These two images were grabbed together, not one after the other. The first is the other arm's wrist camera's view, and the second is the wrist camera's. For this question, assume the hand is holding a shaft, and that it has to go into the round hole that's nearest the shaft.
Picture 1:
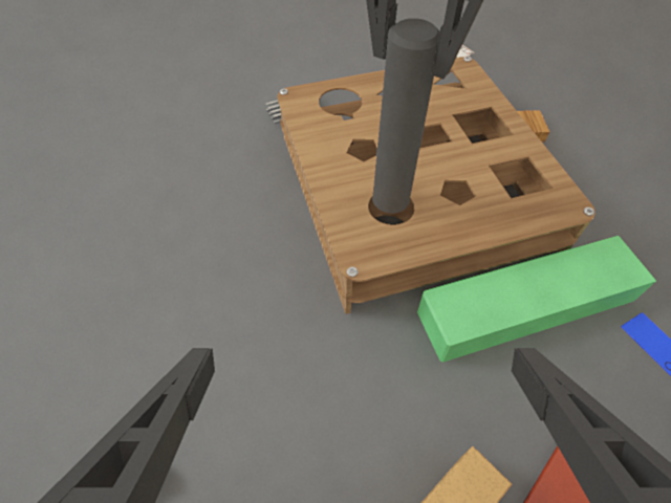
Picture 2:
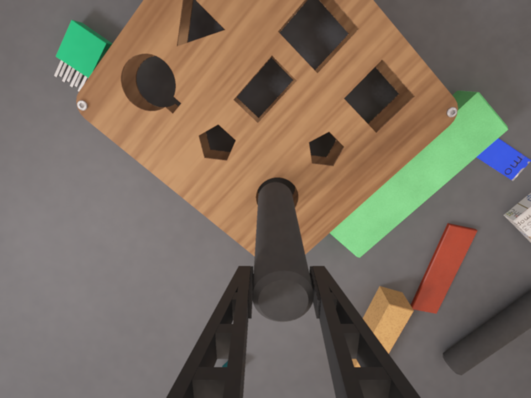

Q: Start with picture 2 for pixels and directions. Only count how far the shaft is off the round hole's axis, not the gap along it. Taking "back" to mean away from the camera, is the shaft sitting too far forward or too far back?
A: too far forward

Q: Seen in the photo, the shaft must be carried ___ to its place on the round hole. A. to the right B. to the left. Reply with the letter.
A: A
